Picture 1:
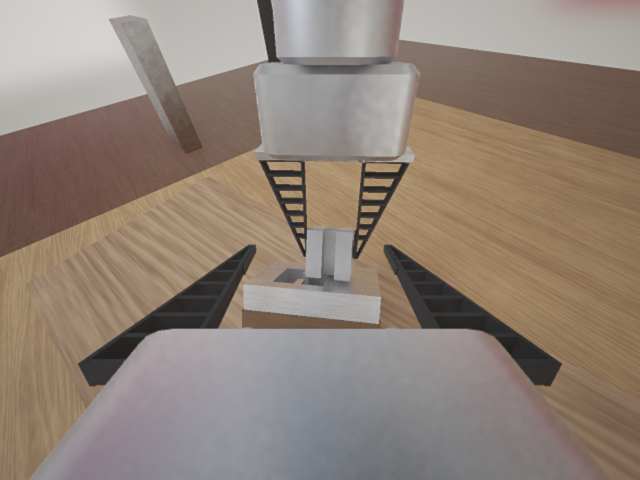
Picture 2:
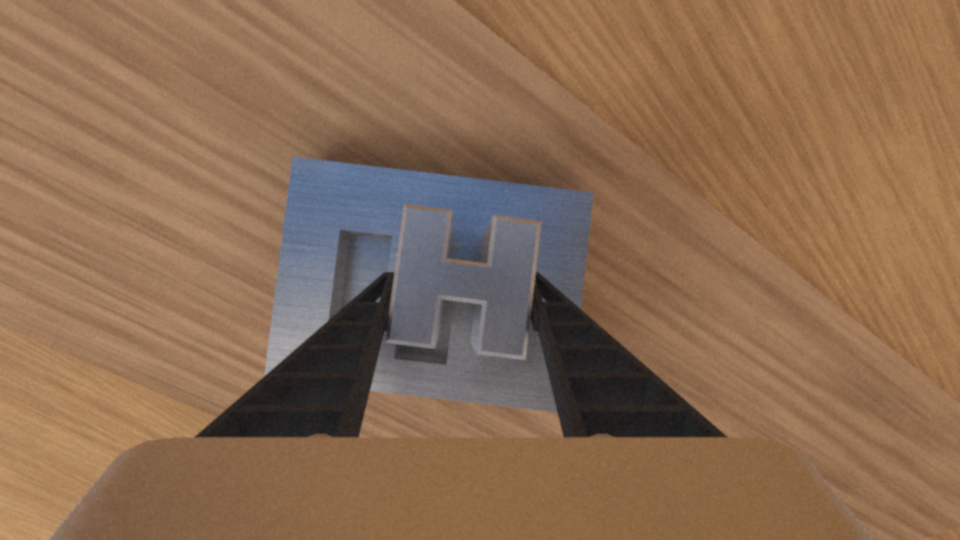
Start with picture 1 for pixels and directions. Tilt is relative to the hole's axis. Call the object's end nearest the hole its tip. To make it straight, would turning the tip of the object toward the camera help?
No
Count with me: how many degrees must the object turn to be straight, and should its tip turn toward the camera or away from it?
3 degrees, away from the camera.
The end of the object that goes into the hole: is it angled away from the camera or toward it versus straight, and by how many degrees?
Toward the camera, 3°
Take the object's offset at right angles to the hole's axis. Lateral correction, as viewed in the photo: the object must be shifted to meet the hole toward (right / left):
Left
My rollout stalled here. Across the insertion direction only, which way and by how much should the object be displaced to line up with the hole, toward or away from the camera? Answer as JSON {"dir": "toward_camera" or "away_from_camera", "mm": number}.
{"dir": "toward_camera", "mm": 2}
